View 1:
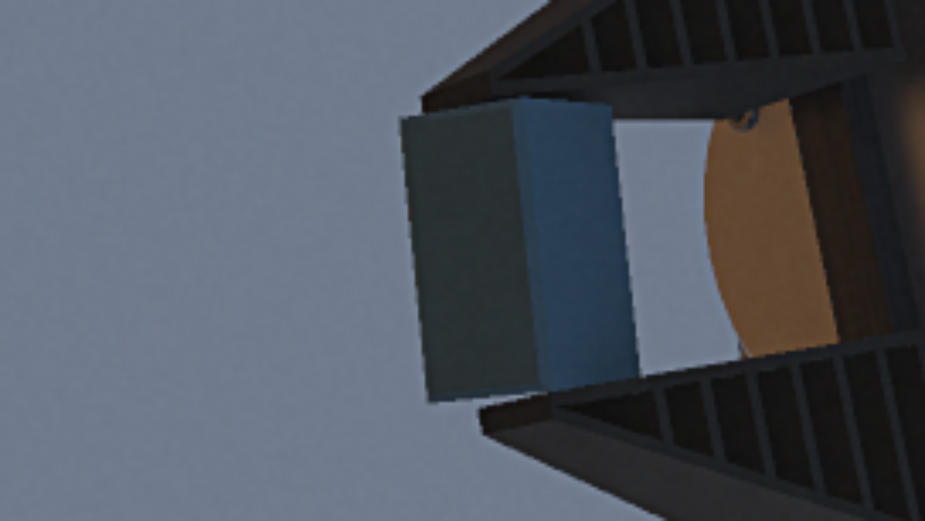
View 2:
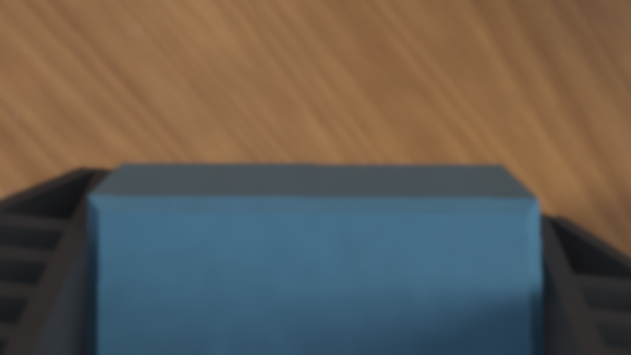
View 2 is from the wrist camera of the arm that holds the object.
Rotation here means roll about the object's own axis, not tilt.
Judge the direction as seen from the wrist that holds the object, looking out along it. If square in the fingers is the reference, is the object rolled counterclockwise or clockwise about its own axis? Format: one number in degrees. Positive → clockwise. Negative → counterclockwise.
-5
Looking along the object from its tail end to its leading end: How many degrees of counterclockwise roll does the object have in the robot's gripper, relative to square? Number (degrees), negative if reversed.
5
